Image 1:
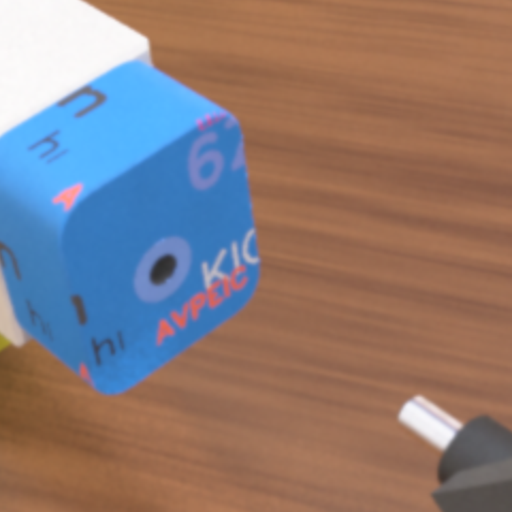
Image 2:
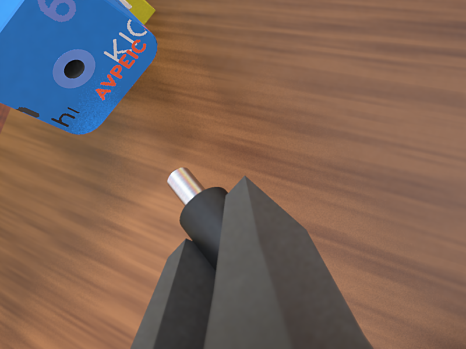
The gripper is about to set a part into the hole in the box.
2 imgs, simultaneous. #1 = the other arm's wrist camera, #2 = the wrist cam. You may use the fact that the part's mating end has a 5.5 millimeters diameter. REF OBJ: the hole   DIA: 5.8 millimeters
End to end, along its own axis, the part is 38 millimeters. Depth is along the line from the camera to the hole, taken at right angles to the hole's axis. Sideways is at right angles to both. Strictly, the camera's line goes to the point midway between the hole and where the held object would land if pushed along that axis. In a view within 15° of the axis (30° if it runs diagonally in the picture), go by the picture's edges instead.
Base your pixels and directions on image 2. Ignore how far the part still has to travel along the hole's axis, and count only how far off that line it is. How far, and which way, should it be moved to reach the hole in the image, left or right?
3.1 mm left
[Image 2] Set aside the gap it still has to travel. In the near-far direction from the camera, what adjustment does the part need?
Move it farther from the camera.
